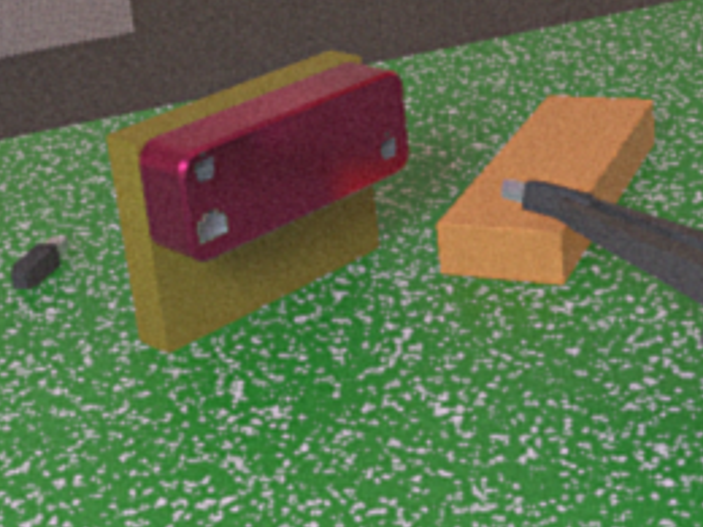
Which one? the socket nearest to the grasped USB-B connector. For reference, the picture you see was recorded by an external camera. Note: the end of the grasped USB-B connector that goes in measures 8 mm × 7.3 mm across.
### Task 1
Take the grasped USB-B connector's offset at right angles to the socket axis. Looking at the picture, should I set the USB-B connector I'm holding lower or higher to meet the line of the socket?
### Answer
higher
